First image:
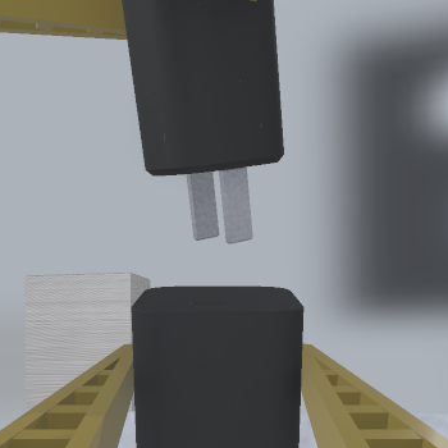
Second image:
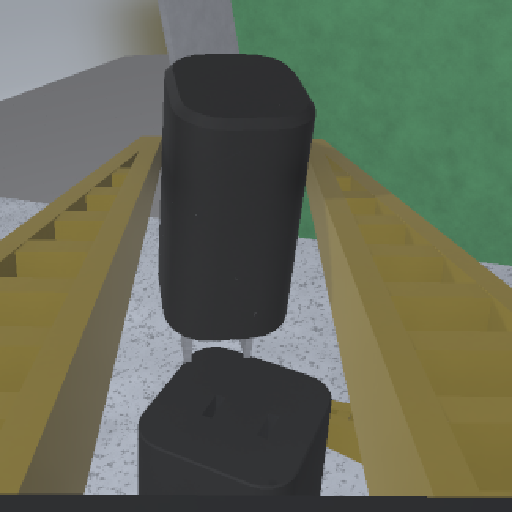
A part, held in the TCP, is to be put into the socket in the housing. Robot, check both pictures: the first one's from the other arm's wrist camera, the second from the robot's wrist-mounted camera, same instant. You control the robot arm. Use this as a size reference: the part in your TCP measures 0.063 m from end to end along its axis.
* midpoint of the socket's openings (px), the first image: (209, 298)
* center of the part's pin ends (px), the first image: (222, 240)
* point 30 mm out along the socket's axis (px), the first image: (208, 154)
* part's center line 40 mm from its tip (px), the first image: (202, 45)
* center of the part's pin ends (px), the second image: (215, 350)
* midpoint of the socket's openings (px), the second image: (240, 416)
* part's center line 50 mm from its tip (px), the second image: (232, 148)
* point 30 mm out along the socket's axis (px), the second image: (248, 296)
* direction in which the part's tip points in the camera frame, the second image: [-0.08, 0.87, 0.49]
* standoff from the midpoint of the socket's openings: 12.0 mm
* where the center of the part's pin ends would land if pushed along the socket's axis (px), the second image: (213, 395)
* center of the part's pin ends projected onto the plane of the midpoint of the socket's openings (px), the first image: (222, 292)

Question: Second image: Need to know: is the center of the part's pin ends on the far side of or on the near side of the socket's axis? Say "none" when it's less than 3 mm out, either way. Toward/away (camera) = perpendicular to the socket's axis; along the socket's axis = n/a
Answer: far side

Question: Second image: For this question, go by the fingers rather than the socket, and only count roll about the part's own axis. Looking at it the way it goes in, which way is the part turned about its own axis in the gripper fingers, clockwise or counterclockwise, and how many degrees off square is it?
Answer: 11° counterclockwise

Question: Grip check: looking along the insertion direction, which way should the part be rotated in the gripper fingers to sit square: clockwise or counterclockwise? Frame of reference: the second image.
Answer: Clockwise

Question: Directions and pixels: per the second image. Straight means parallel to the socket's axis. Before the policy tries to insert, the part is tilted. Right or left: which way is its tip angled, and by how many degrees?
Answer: Left, 2 degrees

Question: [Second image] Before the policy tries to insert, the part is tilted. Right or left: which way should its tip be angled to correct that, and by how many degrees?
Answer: Right, 2 degrees

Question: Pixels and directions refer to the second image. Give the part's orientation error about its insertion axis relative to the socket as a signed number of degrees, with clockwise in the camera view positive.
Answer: -35°

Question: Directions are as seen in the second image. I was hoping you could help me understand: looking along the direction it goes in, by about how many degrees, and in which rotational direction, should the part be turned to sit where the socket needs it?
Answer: 35° clockwise

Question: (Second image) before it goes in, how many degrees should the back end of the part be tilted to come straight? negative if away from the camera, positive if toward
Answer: -7°

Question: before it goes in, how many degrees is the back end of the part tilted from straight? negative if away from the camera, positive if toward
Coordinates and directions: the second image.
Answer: +7°
